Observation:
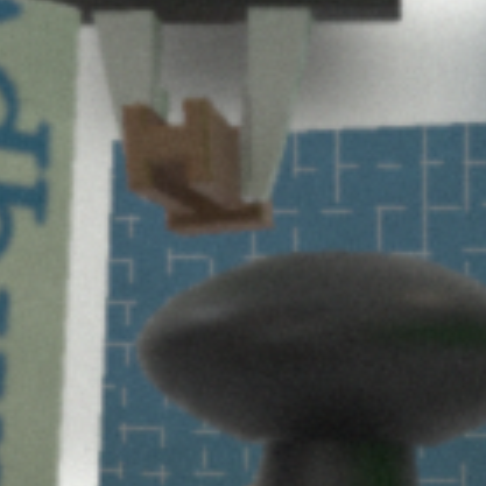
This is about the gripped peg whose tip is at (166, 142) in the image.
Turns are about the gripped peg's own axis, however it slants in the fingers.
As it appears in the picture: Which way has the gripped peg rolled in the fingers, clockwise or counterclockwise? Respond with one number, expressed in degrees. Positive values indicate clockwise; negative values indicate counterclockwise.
-5

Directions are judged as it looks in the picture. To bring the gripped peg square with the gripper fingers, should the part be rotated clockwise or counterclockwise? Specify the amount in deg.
clockwise, 5°

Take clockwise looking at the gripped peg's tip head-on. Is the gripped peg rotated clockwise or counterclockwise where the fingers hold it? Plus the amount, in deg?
counterclockwise, 5°

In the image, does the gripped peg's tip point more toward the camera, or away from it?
toward
